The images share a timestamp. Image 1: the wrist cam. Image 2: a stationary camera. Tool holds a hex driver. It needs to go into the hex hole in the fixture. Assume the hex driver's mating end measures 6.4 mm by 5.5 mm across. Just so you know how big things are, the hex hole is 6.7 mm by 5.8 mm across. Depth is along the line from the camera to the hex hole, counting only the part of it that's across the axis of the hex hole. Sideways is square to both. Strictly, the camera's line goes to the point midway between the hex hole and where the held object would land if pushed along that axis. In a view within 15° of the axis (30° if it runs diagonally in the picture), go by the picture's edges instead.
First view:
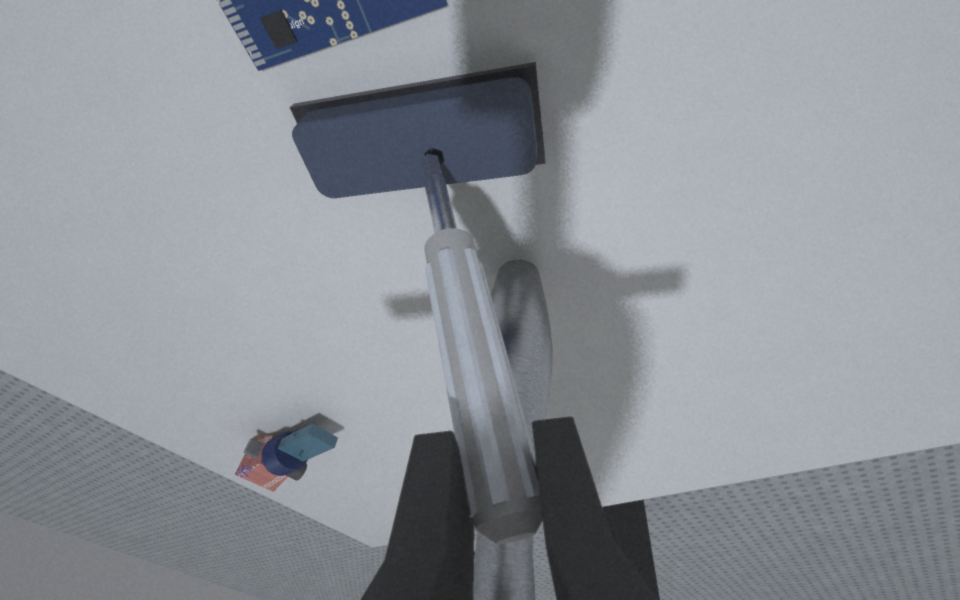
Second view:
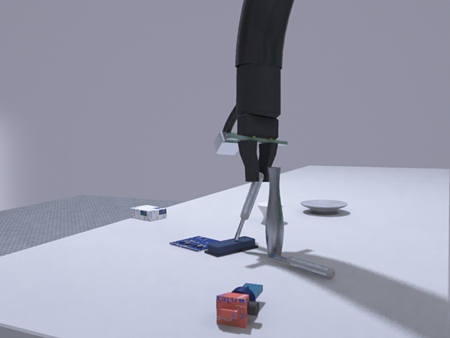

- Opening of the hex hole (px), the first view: [434, 157]
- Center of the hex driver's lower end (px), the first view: [429, 161]
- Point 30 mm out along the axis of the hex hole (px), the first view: [415, 210]
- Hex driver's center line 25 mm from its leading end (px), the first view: [442, 217]
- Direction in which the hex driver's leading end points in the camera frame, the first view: [-0.21, -0.79, 0.57]
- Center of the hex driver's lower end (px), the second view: [235, 239]
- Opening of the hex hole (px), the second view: [236, 241]
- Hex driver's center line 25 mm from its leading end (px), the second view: [241, 224]
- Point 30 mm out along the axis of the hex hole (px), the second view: [236, 221]
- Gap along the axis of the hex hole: 2 mm
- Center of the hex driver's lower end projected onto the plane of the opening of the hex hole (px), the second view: [235, 241]
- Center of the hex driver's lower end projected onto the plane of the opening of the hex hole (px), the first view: [431, 158]

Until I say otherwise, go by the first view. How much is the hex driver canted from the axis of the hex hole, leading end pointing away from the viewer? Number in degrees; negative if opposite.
-3

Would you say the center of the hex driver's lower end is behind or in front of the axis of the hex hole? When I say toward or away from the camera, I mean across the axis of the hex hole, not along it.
Behind

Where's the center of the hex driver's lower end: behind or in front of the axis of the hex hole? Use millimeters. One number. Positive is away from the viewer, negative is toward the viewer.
1

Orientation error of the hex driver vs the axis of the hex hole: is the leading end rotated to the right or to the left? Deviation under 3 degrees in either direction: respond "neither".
Left
